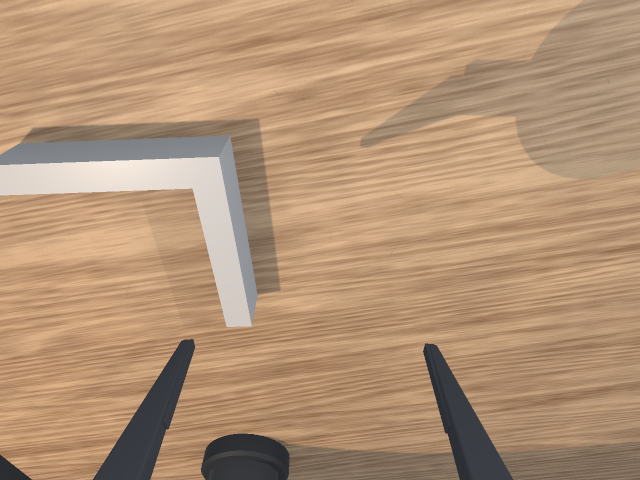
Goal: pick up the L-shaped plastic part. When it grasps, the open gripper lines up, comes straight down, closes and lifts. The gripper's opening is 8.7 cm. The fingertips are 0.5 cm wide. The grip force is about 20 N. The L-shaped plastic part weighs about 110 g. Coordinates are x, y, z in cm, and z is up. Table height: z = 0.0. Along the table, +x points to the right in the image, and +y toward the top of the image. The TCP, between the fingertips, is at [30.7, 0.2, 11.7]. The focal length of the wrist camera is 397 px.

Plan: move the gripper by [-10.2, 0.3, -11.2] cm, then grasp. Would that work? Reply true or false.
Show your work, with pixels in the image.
Open fingertips: [71, 195] and [216, 198]
Their height above the table: 0.5 cm
Way in: a finger hits the L-shaped plastic part at [208, 224].
Answer: false

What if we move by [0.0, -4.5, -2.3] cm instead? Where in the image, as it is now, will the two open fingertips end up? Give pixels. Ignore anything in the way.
[223, 367] and [400, 370]

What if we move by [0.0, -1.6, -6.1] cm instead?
[229, 273] and [394, 277]
